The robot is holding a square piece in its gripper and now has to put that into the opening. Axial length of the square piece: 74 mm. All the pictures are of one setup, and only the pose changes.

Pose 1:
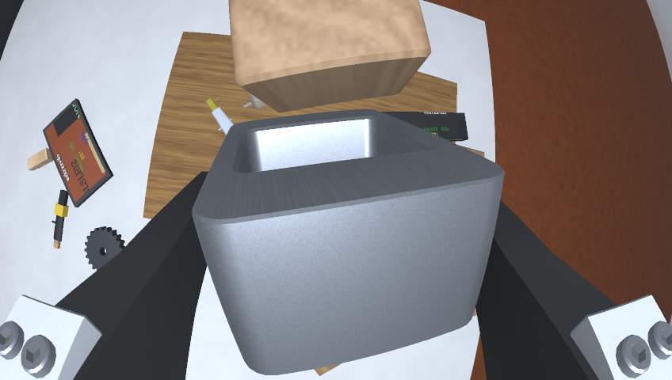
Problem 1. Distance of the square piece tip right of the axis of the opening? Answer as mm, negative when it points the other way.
4

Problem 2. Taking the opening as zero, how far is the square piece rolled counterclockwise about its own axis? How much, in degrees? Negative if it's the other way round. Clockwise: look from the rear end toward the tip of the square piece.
-13

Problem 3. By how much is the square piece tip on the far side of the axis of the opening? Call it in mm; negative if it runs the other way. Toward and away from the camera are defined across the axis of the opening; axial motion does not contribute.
1
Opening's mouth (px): x=324, y=135

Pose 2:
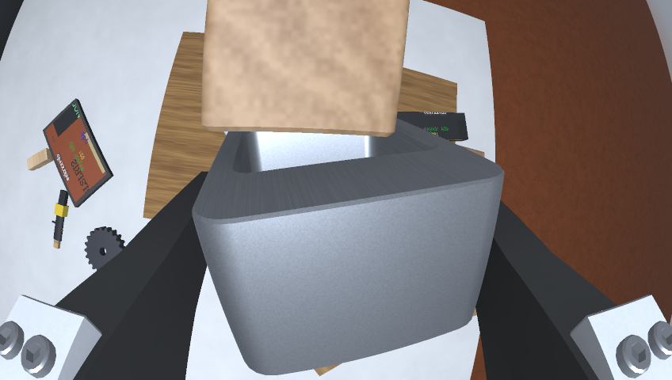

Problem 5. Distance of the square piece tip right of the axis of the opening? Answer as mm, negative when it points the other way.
-8

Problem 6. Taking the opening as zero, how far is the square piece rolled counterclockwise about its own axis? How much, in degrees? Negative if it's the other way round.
0

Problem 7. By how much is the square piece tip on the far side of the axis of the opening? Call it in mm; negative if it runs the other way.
1
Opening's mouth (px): x=324, y=135

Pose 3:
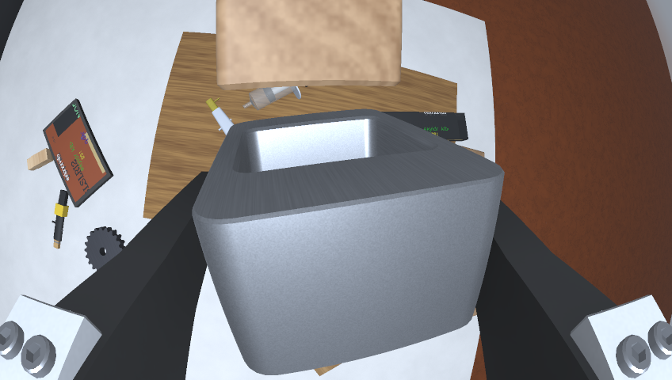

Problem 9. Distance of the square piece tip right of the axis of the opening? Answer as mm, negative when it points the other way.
-6

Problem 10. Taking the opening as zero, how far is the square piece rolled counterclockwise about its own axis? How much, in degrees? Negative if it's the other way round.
8

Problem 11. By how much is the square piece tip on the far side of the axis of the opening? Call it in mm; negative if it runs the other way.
5
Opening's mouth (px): x=324, y=135

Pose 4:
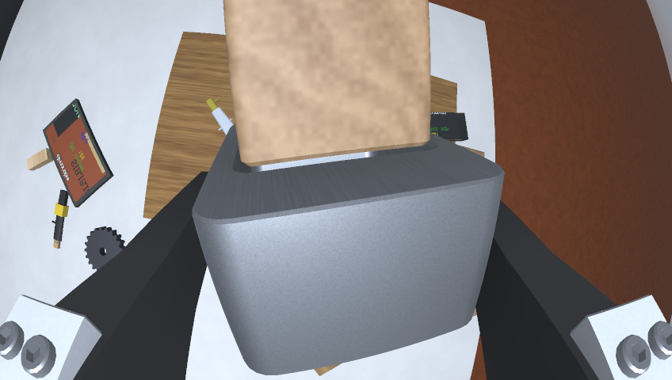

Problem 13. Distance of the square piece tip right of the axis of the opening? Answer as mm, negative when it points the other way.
0

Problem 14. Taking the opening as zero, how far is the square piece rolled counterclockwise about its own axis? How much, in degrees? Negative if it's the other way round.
0

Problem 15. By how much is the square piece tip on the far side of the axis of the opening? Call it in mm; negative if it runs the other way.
0
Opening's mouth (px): x=324, y=135

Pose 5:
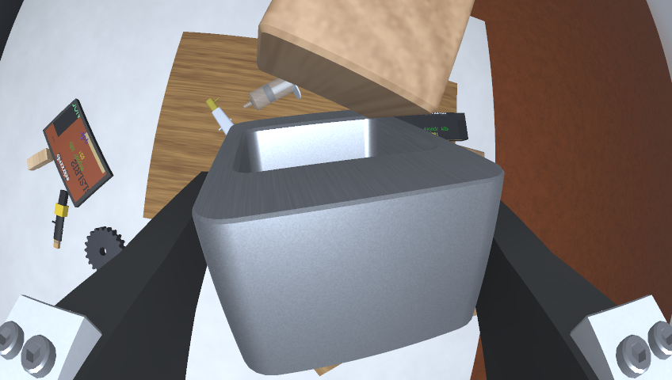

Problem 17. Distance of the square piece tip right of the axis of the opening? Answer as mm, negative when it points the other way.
2

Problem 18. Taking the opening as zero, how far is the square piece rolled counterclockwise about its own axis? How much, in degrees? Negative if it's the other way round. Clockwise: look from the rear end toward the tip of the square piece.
-1

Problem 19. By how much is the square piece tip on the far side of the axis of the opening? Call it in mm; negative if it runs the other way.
0
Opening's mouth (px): x=324, y=135
